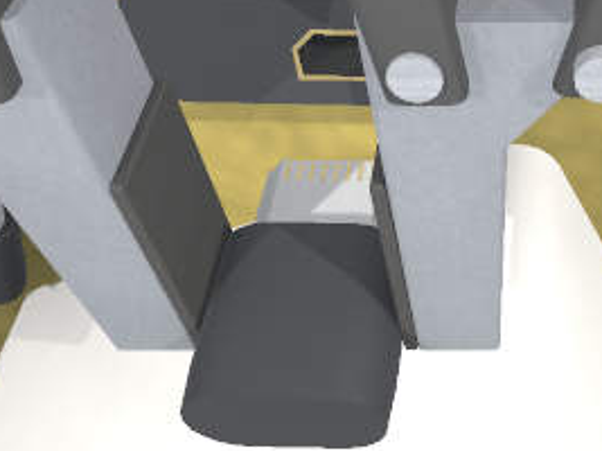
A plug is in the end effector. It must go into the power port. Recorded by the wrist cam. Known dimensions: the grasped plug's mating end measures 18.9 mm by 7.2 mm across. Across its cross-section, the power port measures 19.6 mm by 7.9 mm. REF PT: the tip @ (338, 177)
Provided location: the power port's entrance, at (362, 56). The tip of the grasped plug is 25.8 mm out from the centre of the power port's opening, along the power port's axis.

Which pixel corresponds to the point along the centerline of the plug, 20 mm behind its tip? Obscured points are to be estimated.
(312, 297)
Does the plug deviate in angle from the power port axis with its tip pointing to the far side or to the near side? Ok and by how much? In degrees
2.5 degrees to the near side
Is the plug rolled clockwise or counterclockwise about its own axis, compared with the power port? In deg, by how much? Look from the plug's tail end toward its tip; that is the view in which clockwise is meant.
1.5 degrees counterclockwise
